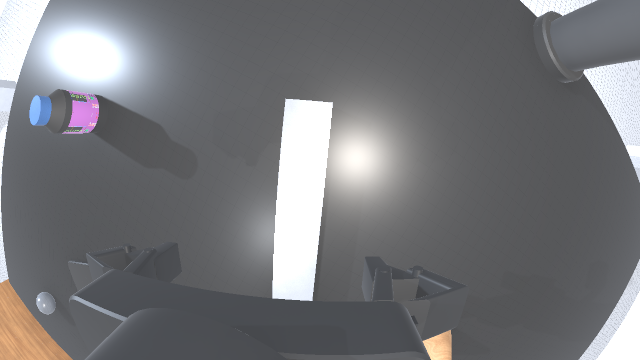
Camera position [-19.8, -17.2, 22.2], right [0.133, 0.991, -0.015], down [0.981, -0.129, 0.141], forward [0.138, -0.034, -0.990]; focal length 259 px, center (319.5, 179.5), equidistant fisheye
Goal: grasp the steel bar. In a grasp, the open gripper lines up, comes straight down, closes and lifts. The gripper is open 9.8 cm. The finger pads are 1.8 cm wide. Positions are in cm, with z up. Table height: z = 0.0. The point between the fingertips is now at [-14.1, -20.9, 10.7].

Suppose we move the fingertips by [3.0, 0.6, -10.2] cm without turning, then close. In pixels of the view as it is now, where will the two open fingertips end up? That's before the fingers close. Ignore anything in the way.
[248, 241] and [355, 247]

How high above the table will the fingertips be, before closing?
0.5 cm

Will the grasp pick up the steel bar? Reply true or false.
true
